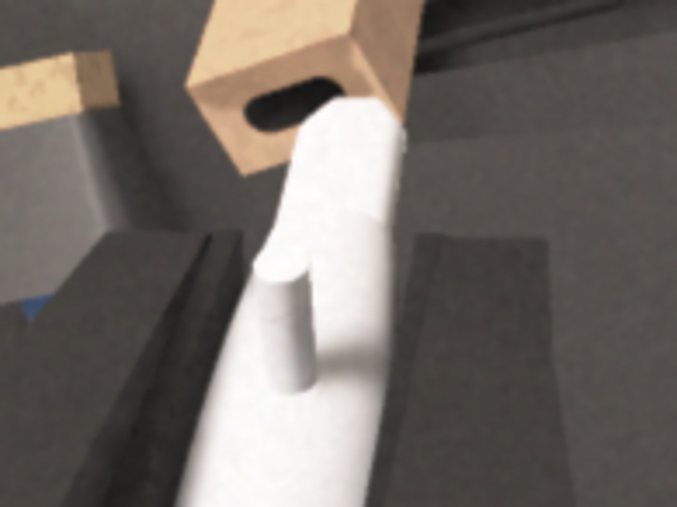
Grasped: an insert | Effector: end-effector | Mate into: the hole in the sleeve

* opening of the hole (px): (294, 105)
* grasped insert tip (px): (357, 109)
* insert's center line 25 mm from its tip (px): (299, 410)
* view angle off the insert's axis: 34 degrees
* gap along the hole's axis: 1.6 mm
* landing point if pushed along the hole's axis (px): (360, 92)

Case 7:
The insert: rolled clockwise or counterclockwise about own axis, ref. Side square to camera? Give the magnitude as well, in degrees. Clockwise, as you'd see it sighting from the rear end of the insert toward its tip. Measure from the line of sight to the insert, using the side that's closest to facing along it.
counterclockwise, 12 degrees

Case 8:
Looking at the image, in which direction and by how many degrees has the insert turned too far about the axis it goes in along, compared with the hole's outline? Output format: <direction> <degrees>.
clockwise 23

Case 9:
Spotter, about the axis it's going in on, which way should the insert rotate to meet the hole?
Counterclockwise

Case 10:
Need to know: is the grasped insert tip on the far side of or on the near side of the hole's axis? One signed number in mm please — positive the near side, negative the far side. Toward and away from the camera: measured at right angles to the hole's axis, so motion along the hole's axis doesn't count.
2.1

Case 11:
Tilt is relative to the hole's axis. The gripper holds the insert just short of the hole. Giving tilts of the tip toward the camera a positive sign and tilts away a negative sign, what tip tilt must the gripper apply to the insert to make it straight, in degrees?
+6°

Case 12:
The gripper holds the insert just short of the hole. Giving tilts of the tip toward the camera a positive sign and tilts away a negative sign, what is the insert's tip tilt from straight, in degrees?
-6°
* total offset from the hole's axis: 4.4 mm
